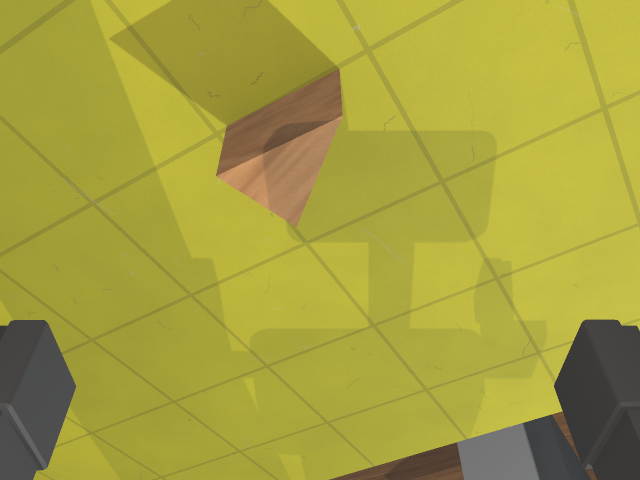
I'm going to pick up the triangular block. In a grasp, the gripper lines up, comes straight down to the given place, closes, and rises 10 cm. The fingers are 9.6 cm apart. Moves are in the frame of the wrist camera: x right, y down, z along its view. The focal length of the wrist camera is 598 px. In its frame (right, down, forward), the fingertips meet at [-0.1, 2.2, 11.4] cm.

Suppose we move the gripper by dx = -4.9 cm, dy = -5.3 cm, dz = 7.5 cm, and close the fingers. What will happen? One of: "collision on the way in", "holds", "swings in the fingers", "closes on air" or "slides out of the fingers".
collision on the way in
